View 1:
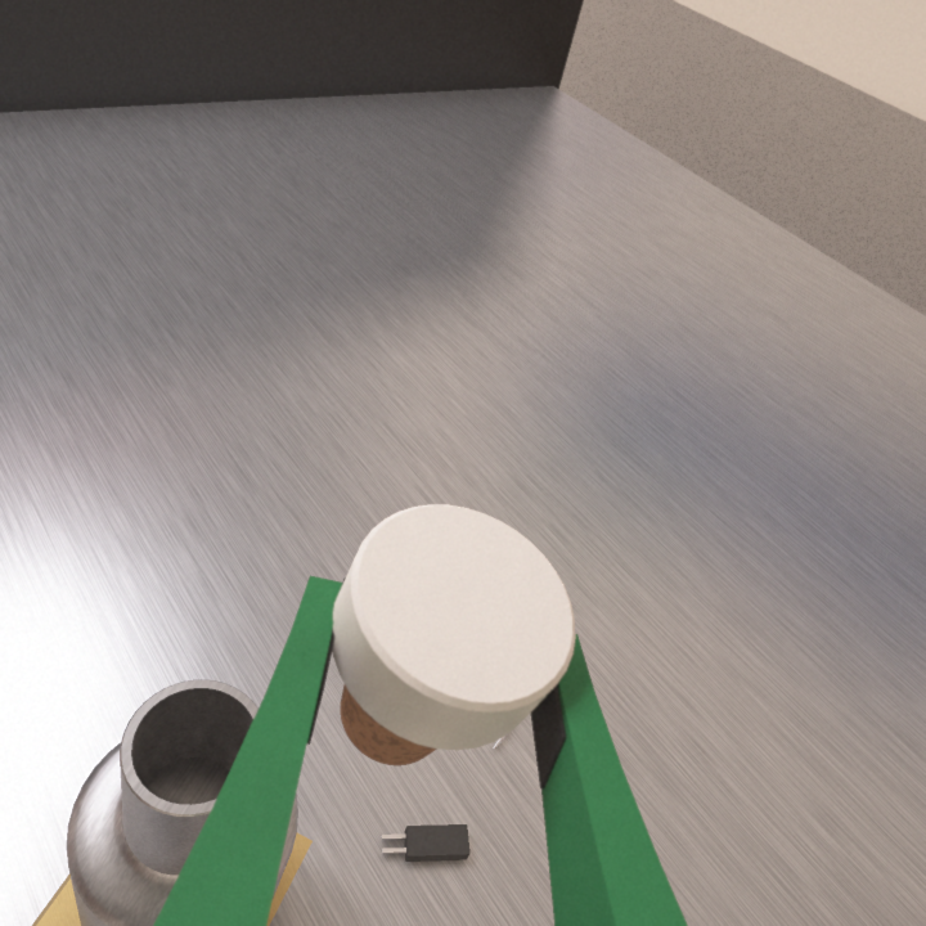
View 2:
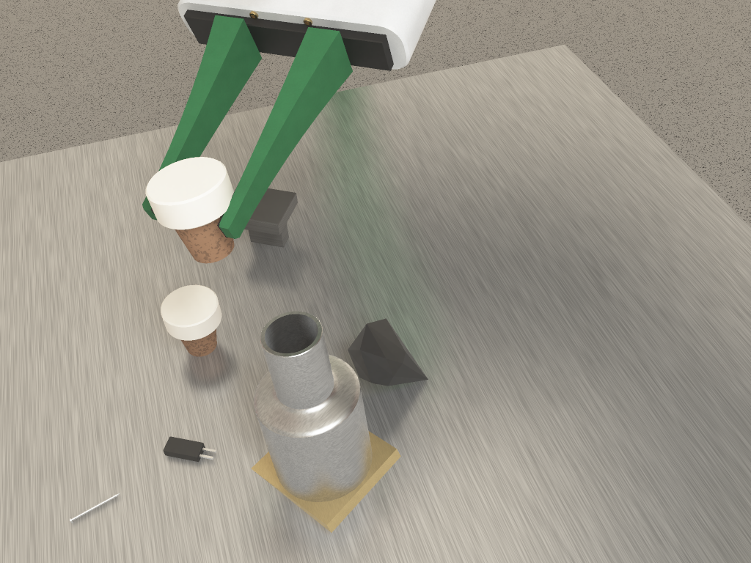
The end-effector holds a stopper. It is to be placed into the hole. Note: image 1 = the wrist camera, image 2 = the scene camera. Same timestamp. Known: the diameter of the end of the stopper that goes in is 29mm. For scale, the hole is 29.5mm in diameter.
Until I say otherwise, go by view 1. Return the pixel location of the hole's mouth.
x=196, y=743
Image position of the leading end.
x=393, y=711
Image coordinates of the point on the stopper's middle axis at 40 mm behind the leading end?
x=459, y=610
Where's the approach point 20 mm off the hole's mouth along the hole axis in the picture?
x=200, y=706
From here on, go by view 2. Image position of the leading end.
x=213, y=249
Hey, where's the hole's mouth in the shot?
x=291, y=333
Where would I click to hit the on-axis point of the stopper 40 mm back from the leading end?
x=188, y=187
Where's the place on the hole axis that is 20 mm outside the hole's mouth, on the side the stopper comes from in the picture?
x=284, y=307
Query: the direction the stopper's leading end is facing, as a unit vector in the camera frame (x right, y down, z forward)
[0.16, 0.74, 0.66]
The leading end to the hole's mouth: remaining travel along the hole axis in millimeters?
46 mm
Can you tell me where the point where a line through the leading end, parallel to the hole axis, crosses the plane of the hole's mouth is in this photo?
x=233, y=311
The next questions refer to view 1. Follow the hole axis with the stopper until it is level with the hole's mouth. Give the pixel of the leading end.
x=352, y=795
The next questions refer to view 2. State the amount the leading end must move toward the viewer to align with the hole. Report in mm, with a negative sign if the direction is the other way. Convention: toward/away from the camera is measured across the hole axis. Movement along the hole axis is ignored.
30
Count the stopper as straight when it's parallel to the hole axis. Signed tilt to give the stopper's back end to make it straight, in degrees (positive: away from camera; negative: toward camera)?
-2°
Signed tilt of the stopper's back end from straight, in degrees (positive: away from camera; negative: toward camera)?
+2°
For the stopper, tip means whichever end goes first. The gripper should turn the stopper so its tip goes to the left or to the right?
So the tip goes to the left.
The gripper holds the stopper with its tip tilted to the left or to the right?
The tip is tilted to the right.
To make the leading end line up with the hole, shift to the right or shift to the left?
right
